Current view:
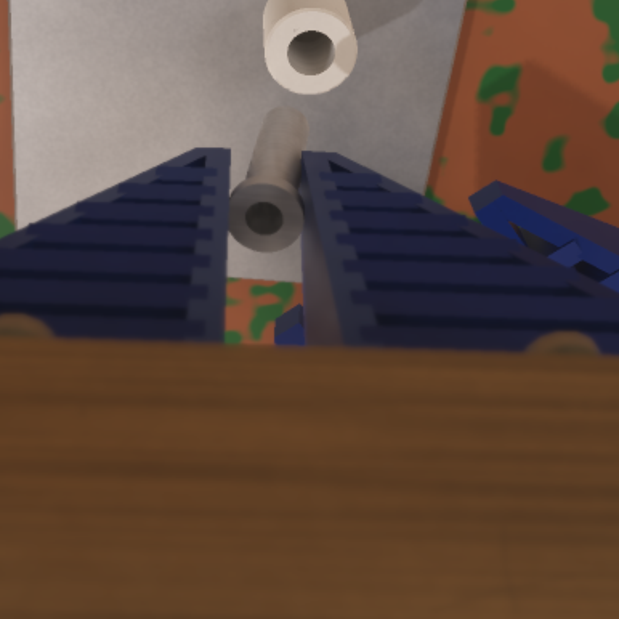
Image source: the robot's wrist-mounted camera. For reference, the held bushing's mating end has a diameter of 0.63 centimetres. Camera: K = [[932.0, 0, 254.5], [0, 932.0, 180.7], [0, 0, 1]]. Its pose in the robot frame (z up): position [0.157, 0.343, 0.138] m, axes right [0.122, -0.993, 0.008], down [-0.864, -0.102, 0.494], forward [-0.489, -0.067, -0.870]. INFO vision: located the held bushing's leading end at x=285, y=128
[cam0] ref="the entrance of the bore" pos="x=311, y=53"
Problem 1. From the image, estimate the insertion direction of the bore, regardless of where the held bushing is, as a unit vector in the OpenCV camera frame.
[-0.01, -0.49, 0.87]
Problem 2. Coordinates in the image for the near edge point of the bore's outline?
x=308, y=30
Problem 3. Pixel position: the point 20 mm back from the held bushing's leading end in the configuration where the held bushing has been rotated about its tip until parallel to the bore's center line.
x=291, y=208
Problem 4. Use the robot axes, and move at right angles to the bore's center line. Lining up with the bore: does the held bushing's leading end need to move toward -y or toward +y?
-y
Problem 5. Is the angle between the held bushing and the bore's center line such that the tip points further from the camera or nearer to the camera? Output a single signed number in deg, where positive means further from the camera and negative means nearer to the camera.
3.5
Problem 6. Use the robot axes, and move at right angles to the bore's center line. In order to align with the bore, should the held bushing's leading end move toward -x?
no
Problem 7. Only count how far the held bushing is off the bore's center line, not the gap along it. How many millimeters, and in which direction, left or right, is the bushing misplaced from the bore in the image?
4.7 mm, left
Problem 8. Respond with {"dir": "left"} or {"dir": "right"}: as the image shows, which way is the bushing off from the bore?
{"dir": "left"}
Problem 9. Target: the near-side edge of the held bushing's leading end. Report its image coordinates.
x=282, y=106
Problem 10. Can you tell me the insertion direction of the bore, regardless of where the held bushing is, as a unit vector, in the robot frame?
[0.00, 0.00, -1.00]
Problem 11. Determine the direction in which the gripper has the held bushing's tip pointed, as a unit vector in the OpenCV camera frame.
[0.12, -0.45, 0.88]
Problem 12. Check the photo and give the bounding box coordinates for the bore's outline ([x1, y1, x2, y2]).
[287, 30, 335, 75]
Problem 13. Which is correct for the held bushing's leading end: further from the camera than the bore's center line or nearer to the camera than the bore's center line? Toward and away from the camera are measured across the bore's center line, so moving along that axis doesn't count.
further
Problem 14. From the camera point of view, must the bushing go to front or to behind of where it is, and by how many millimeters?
To front, 5.3 mm
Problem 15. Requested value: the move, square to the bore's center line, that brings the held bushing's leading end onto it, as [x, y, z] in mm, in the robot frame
[6.3, -3.2, 0.0]
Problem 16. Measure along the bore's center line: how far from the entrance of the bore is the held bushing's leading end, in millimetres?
11.6 mm
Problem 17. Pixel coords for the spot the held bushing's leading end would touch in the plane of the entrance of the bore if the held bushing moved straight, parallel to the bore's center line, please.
x=282, y=92
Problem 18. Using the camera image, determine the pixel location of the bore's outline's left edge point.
x=287, y=56
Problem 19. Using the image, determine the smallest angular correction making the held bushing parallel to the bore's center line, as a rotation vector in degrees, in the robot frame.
[8, -2, 0]
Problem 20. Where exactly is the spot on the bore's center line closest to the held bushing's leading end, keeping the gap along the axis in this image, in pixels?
x=316, y=87
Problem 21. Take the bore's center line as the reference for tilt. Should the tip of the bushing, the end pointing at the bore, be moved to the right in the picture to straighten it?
No
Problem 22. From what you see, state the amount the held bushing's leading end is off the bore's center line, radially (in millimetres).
7.0 mm
